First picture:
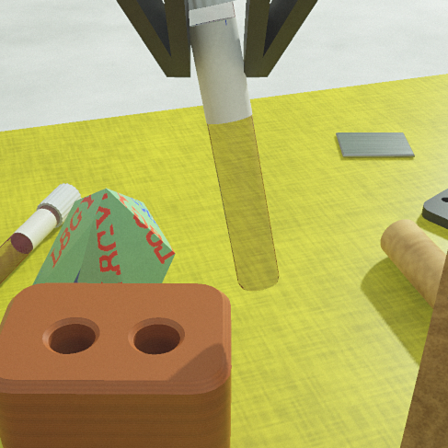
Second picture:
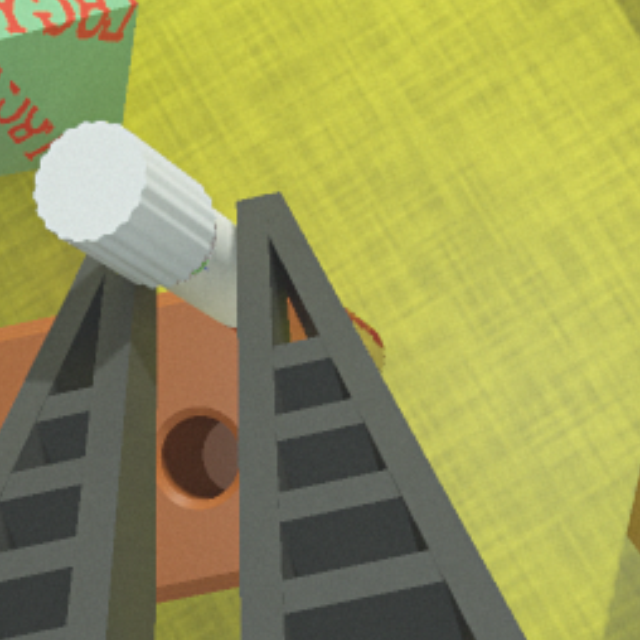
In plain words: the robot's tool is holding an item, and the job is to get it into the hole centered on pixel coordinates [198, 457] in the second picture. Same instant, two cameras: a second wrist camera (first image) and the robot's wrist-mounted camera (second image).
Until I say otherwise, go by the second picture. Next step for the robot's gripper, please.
Swing the item's back end 13.2 degrees right and 10.5 degrees down in the image, pivoting on its tip. Move the item 18.6 mm left and 10.5 mm down in the image. Then guide it straight in.
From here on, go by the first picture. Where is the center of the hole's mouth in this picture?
(156, 335)
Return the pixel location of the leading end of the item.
(259, 282)
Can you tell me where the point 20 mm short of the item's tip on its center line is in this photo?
(241, 185)
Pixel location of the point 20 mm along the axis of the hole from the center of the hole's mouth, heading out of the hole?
(150, 250)
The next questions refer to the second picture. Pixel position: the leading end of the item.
(352, 358)
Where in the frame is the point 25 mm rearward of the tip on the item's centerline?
(270, 303)
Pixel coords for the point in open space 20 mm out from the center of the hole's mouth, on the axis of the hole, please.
(165, 460)
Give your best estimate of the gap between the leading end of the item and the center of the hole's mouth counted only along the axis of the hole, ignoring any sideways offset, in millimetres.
8.0 mm
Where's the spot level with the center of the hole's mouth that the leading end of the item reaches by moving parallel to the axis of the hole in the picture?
(358, 361)
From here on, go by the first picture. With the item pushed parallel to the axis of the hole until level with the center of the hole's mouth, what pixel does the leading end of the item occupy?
(257, 314)
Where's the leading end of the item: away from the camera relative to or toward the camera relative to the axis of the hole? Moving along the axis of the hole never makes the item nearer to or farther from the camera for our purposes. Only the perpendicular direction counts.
away
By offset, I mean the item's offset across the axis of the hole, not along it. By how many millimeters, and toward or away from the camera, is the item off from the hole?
6.2 mm away from the camera.
